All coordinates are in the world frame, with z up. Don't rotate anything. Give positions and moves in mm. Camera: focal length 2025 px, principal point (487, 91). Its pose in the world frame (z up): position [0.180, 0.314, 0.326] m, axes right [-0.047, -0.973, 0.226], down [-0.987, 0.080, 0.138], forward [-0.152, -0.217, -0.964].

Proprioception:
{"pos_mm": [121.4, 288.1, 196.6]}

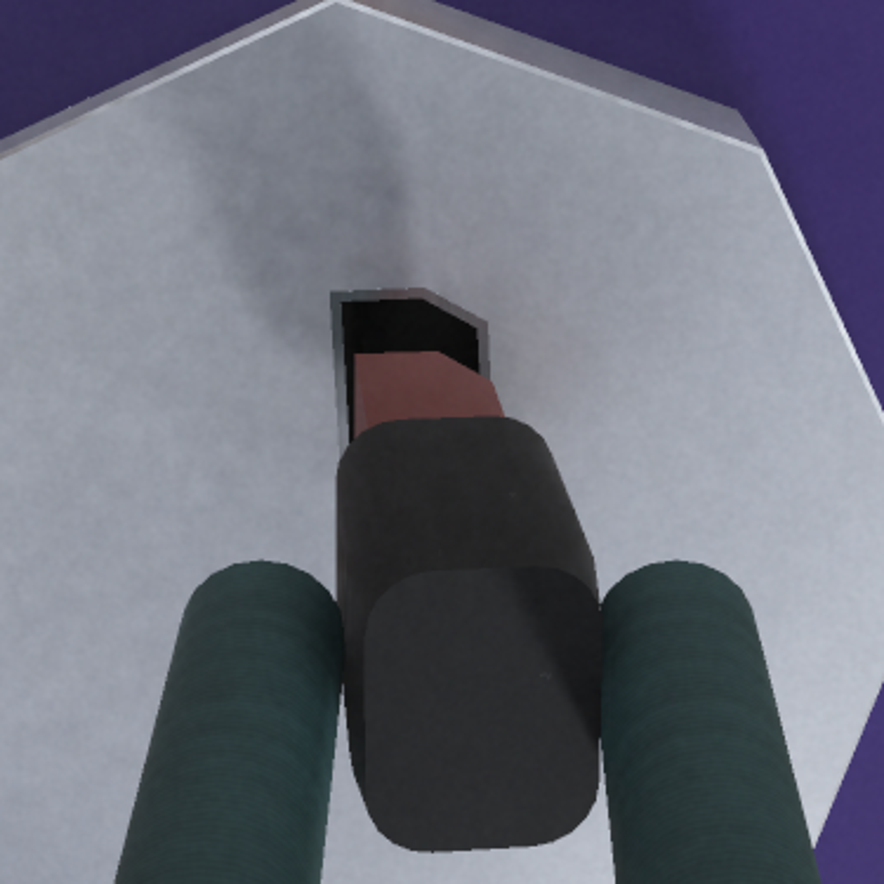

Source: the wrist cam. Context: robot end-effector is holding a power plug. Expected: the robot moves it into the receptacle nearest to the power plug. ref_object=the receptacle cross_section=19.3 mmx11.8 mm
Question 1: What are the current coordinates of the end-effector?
[121.4, 288.1, 196.6]
